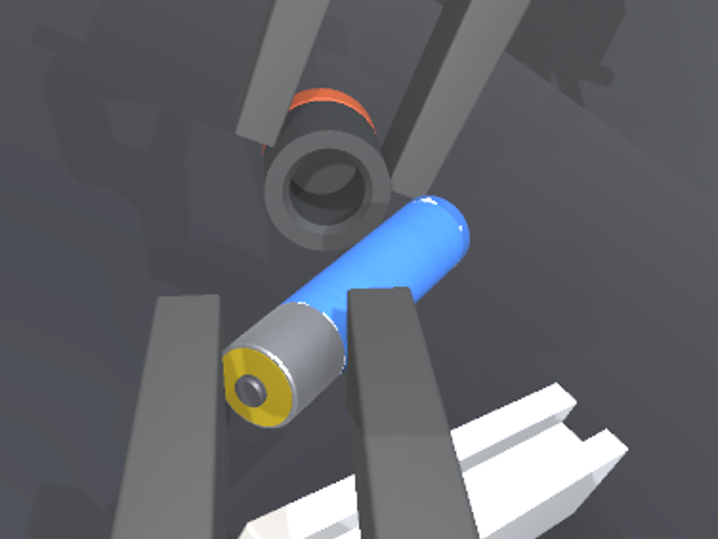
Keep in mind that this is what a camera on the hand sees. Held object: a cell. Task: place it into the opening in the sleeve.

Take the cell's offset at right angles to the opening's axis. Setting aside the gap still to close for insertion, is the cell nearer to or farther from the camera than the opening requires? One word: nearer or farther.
nearer

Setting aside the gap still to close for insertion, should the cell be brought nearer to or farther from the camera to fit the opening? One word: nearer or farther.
farther

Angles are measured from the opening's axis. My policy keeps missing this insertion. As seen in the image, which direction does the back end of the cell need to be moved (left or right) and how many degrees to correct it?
Right, 34 degrees

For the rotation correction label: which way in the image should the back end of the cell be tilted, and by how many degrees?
Right, 34°

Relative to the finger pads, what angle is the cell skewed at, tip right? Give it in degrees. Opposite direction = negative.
34

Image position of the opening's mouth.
(327, 192)

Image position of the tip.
(435, 231)

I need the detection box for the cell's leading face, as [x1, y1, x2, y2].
[401, 196, 469, 265]

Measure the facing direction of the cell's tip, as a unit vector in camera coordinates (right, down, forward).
[0.53, -0.47, 0.71]

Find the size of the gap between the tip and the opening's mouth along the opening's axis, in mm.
31 mm

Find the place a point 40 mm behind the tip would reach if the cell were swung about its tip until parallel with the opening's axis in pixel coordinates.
(490, 378)
